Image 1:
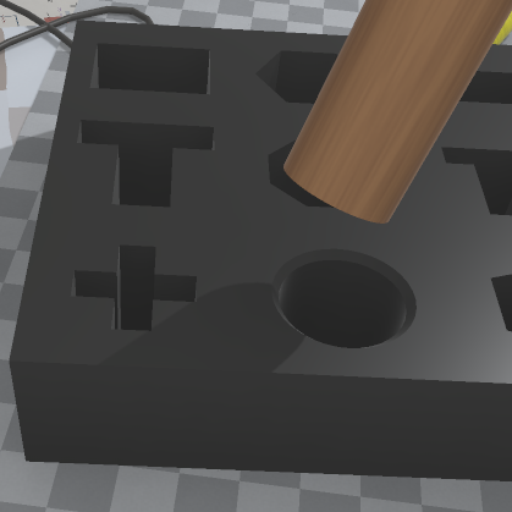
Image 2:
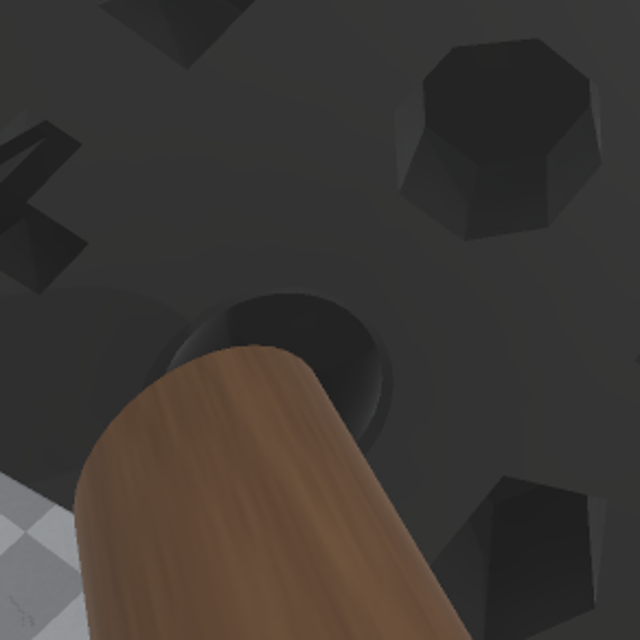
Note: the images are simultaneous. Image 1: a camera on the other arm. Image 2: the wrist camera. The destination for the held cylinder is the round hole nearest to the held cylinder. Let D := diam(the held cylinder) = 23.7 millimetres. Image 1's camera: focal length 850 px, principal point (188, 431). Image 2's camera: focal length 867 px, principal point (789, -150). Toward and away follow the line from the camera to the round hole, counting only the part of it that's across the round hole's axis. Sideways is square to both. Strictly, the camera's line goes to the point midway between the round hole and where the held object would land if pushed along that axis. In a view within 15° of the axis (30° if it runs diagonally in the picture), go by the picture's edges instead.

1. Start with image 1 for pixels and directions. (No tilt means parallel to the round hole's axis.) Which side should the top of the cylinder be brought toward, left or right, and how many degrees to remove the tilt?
Left, 16°
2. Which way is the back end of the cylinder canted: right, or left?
It's canted right.
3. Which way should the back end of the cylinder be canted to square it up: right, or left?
It should be canted left.
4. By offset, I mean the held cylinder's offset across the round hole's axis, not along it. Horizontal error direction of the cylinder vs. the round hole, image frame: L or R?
L
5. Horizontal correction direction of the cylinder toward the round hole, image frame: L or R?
R
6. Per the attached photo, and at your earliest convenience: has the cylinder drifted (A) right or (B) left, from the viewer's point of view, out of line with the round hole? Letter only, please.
B
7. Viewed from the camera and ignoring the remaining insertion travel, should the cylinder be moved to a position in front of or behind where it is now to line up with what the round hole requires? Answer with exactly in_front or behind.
in_front
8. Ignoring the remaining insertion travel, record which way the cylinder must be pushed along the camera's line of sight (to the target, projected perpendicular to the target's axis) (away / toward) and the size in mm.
Toward, 4.1 mm
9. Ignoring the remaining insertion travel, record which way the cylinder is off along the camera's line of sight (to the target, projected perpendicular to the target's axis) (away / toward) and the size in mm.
Away, 4.1 mm
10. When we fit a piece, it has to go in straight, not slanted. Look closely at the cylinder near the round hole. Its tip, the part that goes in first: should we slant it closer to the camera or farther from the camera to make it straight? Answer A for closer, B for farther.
B
